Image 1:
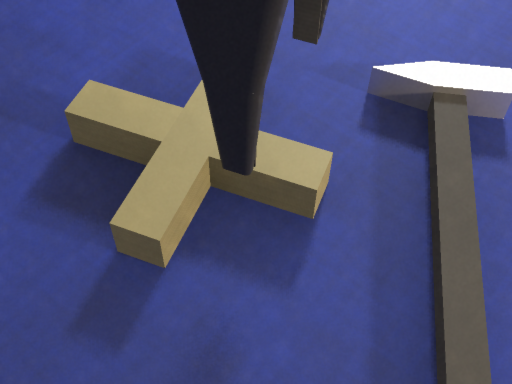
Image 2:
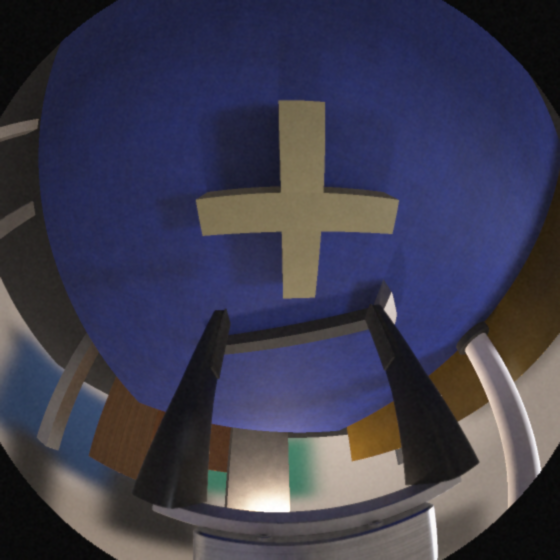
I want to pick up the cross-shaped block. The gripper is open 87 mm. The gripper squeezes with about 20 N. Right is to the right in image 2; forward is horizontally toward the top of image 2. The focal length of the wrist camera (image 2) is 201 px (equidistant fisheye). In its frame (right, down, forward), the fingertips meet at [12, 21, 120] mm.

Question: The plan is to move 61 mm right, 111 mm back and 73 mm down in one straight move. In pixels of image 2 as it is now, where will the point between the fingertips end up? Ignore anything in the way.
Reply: [336, 333]

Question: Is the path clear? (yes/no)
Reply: no
